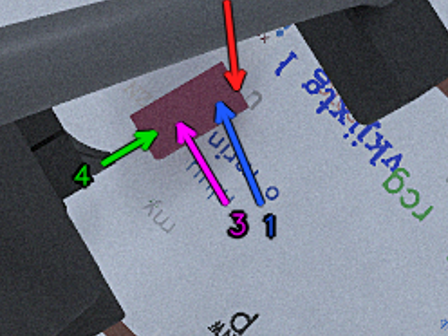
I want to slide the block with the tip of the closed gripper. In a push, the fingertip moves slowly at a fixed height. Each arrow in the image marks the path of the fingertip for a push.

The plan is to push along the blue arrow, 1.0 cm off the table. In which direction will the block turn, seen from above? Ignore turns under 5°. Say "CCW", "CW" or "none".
CCW

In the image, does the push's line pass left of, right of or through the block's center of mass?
Right of it

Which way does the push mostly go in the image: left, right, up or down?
up

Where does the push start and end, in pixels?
From (260, 202) to (219, 105)
